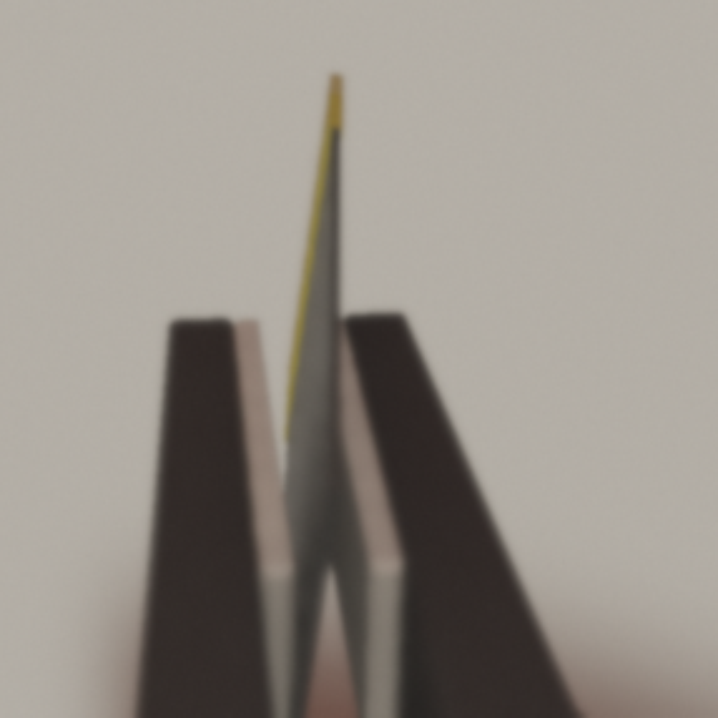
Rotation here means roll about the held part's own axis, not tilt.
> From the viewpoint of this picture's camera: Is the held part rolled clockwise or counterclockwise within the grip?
clockwise
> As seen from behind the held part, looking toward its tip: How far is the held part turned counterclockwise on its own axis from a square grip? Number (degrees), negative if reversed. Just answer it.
-7
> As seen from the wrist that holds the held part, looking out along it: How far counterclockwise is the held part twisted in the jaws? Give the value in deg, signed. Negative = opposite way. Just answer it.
-7
